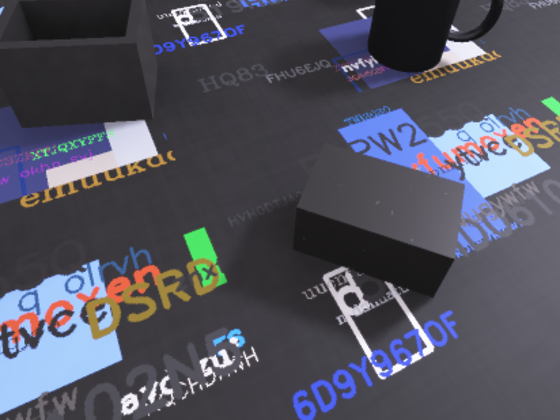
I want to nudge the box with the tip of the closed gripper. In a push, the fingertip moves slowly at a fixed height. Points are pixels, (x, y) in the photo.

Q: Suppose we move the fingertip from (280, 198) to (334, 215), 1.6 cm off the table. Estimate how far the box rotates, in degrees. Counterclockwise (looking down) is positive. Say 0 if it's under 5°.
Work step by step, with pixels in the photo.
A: In the photo, it goes mostly right.
The center of mass is at (377, 217). Projected to the push's height, it's at (375, 223).
The push's line passes through the center of mass.
Pushing right, through the center of mass, slides it with almost no turn.
Answer: 0
